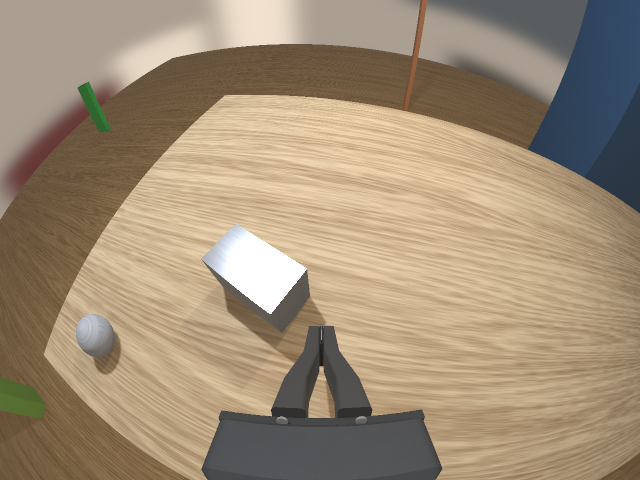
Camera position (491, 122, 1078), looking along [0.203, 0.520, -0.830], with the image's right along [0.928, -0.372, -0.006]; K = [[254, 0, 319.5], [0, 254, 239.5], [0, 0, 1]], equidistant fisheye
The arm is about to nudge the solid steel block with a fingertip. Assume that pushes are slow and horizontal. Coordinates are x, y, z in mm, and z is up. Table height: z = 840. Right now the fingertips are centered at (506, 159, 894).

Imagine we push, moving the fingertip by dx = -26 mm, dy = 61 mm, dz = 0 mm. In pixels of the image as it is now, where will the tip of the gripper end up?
(263, 279)

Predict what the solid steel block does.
It slides along with almost no turn.

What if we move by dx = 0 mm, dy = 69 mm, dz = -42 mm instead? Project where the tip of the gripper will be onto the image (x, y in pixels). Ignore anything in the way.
(295, 282)

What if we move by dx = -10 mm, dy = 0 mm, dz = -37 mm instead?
(310, 350)

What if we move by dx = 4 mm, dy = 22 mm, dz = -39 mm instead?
(316, 322)

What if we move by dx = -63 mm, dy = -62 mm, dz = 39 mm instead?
(254, 457)

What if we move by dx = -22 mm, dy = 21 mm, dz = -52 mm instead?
(291, 336)

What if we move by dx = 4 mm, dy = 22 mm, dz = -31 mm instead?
(315, 319)

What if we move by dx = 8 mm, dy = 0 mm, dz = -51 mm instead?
(329, 345)

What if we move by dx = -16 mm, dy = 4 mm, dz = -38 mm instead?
(302, 349)
